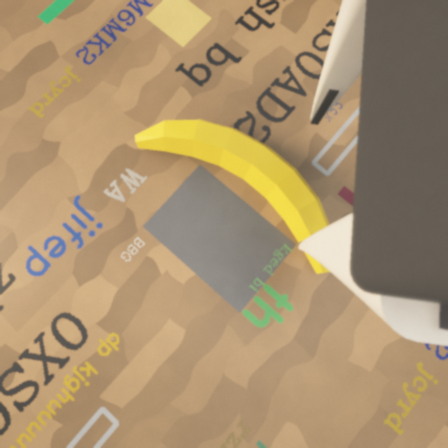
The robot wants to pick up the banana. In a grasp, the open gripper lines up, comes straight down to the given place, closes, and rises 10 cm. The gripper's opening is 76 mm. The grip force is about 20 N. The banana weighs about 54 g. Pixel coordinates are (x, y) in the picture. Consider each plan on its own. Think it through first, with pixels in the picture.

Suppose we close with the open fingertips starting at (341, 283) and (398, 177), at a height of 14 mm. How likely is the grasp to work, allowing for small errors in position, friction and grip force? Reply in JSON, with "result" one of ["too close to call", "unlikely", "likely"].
Way in: clear.
Between the pads: nothing. They close 12 mm to the side of it.
Answer: {"result": "unlikely"}

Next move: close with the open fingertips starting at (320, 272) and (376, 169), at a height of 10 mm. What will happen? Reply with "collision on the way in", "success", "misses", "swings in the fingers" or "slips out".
Way in: clear.
The fingers overlap it by 4 mm from their tips.
They meet a corner or a slope.
That's too steep for friction to hold.
Answer: slips out
